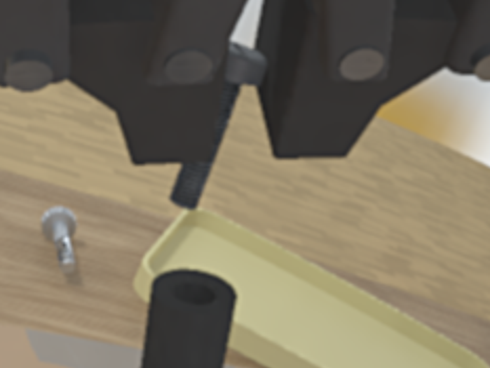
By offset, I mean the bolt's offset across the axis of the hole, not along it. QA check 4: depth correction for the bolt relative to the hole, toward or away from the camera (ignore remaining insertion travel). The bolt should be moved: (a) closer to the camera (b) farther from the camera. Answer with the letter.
a
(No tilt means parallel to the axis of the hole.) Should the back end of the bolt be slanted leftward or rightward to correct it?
It should be slanted leftward.
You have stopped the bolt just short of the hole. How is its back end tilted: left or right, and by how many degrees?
Right, 12°
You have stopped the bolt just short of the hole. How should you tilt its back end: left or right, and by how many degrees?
Left, 12°
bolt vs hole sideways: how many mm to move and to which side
2.9 mm, right
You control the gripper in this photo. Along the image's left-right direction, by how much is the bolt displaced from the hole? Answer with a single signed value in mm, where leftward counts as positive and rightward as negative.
+2.9 mm
